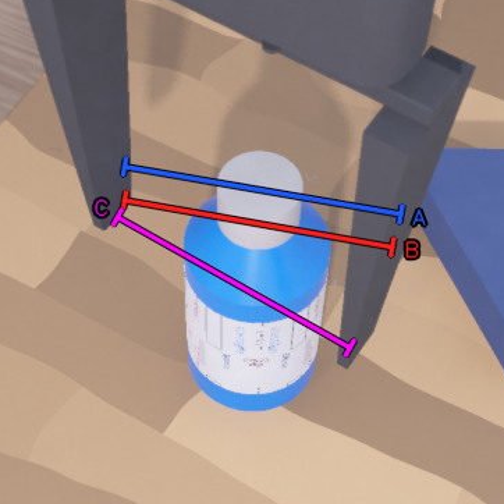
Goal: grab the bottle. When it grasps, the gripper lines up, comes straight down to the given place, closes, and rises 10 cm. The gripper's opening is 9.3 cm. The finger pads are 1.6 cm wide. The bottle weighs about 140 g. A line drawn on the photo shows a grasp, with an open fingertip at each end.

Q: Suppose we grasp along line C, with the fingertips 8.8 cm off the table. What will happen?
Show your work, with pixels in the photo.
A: Open fingertips: (117, 217) and (349, 347)
Way in: clear.
The fingers overlap it by 0.4 cm from their tips.
They meet a corner or a slope.
That's too steep for friction to hold.
Answer: It slips out as the fingers close.
